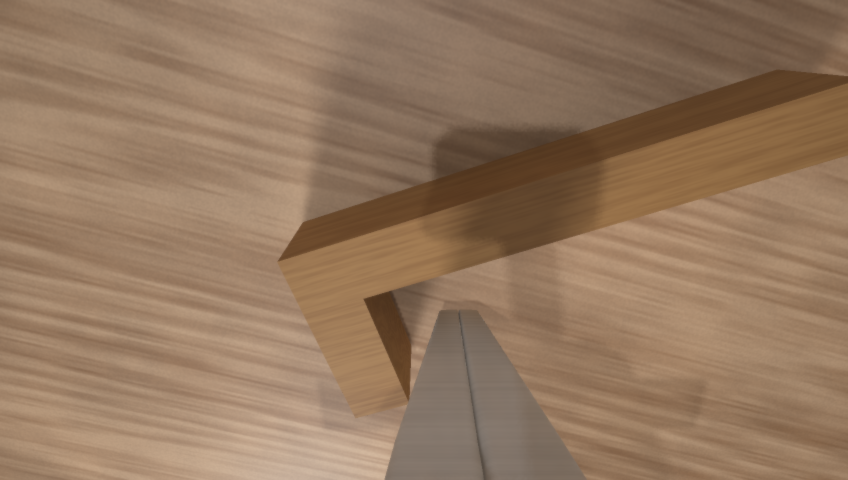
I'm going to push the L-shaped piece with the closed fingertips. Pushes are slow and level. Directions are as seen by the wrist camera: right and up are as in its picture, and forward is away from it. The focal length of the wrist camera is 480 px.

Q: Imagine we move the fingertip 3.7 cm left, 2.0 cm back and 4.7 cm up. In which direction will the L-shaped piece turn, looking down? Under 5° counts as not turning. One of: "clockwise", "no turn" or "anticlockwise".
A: clockwise

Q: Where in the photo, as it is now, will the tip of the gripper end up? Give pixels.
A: [317, 144]

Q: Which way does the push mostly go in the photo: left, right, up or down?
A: up

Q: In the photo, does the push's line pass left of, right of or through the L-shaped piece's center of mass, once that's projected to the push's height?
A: Left of it

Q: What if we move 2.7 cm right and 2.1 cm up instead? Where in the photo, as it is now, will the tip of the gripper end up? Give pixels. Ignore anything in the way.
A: [550, 248]

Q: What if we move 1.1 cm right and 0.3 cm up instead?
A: [493, 310]

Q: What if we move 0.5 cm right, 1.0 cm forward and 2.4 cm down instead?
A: [470, 390]

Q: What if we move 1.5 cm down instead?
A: [457, 371]

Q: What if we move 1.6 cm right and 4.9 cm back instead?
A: [560, 360]
